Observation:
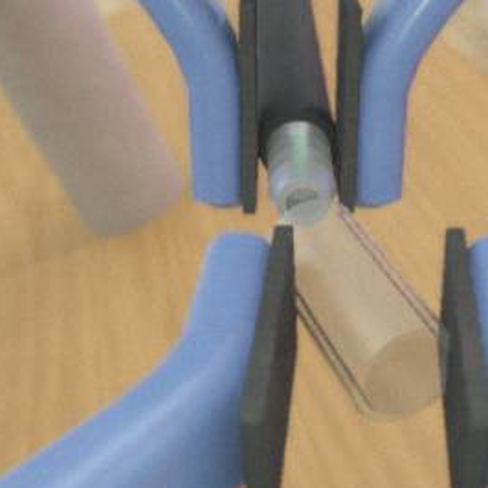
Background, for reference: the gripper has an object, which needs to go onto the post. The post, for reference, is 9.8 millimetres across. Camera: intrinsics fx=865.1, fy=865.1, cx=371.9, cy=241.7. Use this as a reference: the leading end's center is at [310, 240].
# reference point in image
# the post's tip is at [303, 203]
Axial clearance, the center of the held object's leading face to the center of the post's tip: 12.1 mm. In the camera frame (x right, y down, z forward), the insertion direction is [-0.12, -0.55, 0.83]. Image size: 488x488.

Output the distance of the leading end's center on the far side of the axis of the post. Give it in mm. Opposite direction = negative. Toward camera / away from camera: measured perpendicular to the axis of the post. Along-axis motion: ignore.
-1.7

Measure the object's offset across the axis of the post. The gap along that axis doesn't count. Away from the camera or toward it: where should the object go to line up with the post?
Away from it

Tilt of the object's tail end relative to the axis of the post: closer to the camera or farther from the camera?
Farther

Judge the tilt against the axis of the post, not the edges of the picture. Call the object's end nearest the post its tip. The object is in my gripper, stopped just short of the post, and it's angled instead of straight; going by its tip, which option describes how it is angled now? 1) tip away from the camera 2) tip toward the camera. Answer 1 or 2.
2

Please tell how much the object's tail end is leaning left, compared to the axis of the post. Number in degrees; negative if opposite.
-19

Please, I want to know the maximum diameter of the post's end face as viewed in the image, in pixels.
55 px

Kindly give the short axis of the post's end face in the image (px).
47 px

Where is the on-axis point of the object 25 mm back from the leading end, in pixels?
[401, 366]

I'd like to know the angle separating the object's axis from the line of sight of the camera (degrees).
40°

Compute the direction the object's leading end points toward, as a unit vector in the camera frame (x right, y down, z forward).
[-0.43, -0.52, 0.74]

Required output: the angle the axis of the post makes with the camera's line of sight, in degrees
31°

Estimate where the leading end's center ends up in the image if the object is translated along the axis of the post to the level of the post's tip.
[305, 192]

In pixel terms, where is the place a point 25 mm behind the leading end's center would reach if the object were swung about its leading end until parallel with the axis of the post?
[324, 376]
